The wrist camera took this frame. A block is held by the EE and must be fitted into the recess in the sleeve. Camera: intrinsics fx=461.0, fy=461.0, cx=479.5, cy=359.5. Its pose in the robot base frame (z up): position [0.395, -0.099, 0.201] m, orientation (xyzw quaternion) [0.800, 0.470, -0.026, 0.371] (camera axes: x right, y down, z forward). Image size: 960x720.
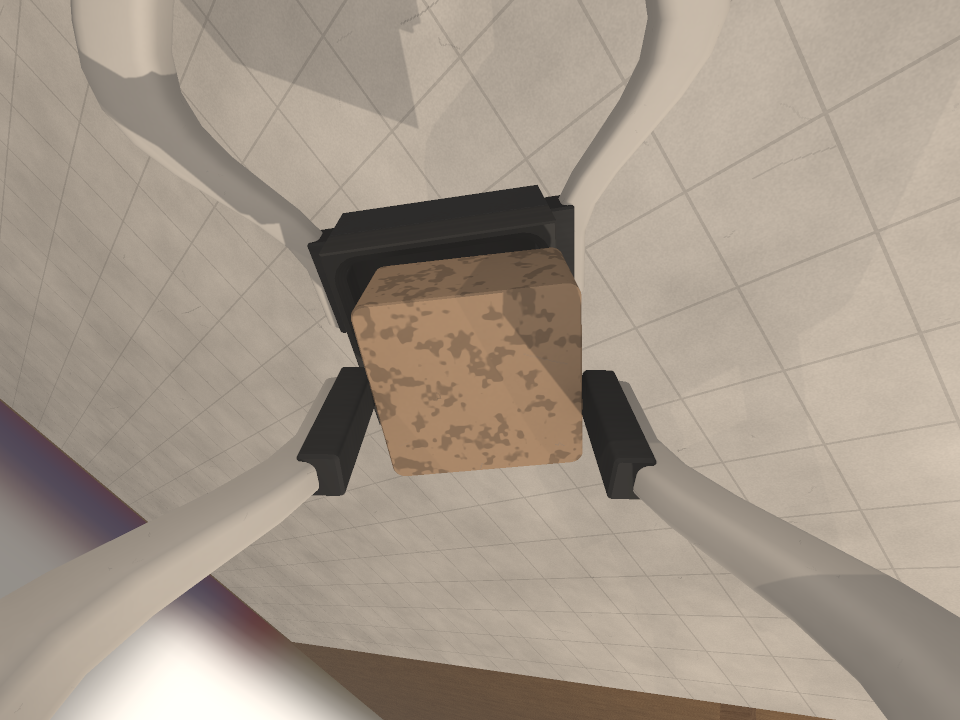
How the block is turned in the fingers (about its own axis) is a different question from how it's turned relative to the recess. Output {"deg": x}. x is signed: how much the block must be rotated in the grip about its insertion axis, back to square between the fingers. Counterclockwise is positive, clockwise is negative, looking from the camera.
{"deg": -7}

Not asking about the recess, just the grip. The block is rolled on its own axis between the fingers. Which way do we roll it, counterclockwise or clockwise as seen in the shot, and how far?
Clockwise, 7°

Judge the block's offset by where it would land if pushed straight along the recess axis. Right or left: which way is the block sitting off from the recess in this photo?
right

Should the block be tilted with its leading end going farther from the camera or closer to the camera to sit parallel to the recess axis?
Closer

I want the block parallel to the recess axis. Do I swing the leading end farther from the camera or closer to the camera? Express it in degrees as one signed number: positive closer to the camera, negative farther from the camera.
6

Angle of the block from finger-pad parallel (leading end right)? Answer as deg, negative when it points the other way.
0

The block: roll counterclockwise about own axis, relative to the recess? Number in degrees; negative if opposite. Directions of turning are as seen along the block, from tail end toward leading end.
-1

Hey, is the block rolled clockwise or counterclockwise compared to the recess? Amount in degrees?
1 deg clockwise

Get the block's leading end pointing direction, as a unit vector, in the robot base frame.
[-0.12, -0.39, -0.91]

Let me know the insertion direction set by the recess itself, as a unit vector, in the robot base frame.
[-0.23, -0.37, -0.90]

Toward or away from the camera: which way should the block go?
Away from the camera

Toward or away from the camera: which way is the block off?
Toward the camera

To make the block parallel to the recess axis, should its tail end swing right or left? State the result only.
Right
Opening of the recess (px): (455, 337)
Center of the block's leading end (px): (477, 341)
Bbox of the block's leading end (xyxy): [372, 245, 566, 418]
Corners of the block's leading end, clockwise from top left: (372, 267), (562, 245), (566, 403), (408, 418)
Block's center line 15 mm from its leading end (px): (477, 376)
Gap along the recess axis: 4 mm
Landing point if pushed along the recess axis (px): (476, 330)
